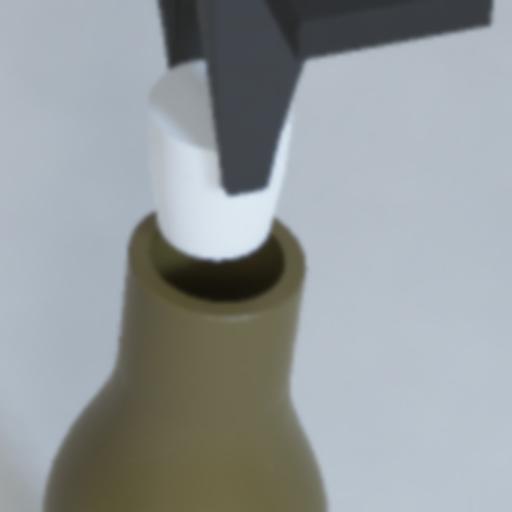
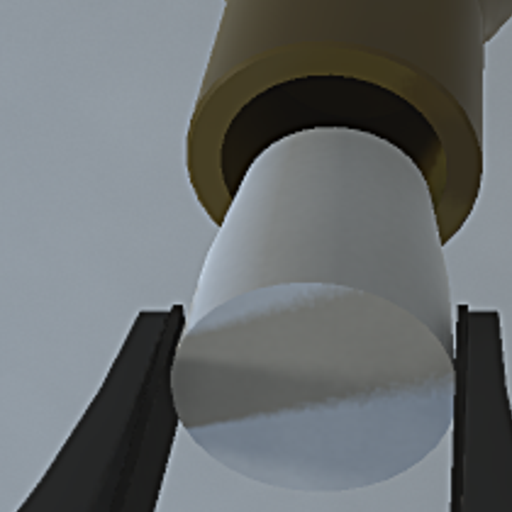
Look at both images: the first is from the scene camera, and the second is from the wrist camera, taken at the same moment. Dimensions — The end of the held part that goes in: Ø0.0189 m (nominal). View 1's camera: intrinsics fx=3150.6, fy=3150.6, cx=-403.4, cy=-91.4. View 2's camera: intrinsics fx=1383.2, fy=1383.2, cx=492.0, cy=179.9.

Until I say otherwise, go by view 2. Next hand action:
Tilt the held part's rear end 2 degrees farther from the camera, pivoting on its leading end. Shift the held part 1 mm left and 1 mm farther from the camera. Then push it straight in.
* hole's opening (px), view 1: (217,255)
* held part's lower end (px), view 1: (213,220)
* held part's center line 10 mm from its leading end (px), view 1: (216,169)
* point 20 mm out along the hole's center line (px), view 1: (229,153)
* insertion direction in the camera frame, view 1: [0.03, 0.79, 0.61]
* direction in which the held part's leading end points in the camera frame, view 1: [0.07, 0.80, 0.60]
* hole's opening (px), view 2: (334,169)
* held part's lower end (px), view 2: (336,207)
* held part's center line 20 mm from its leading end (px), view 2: (317,372)
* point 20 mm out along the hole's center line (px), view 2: (310,328)
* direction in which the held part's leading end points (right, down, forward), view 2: [-0.02, -0.57, 0.82]
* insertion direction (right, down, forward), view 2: [0.00, -0.61, 0.80]
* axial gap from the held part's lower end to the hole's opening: 6 mm
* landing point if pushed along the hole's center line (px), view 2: (342,161)
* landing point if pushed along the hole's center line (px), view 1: (209,252)
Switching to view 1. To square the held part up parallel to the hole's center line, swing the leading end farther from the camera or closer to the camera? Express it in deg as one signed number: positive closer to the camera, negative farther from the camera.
0
